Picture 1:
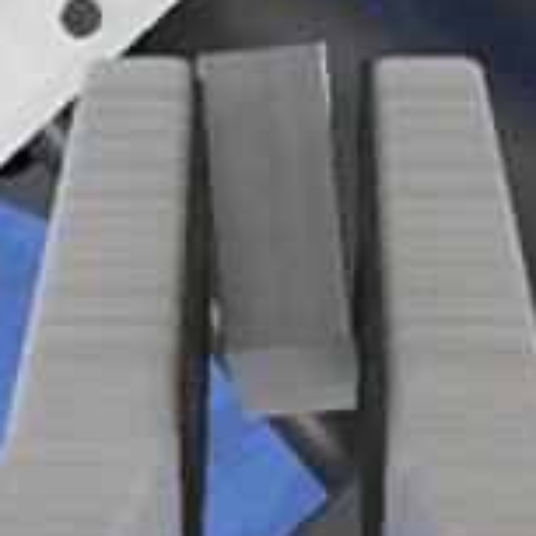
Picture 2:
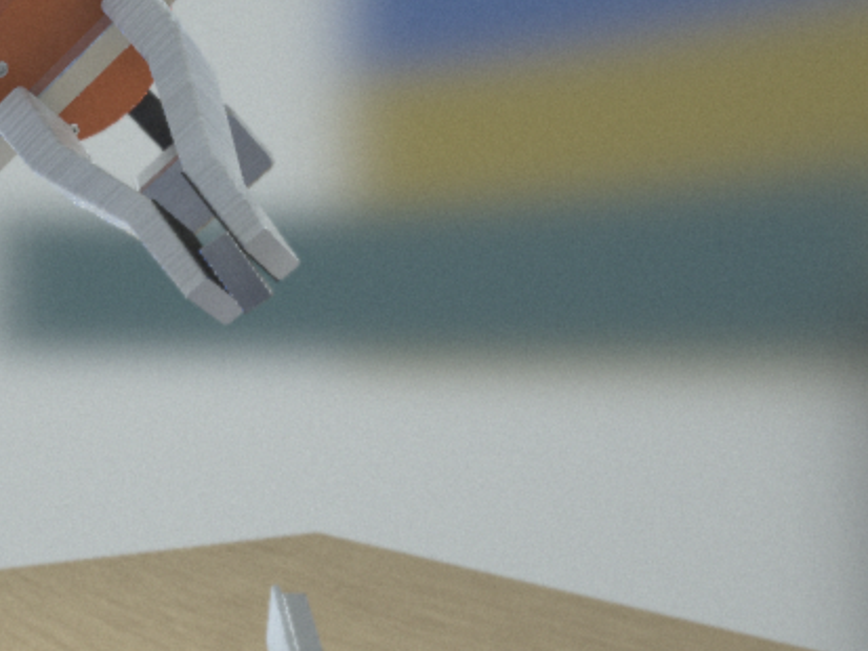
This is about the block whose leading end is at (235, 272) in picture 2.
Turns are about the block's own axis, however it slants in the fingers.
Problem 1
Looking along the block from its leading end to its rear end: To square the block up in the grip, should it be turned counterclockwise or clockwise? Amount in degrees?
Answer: 5 deg counterclockwise
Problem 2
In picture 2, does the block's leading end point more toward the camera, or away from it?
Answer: Toward
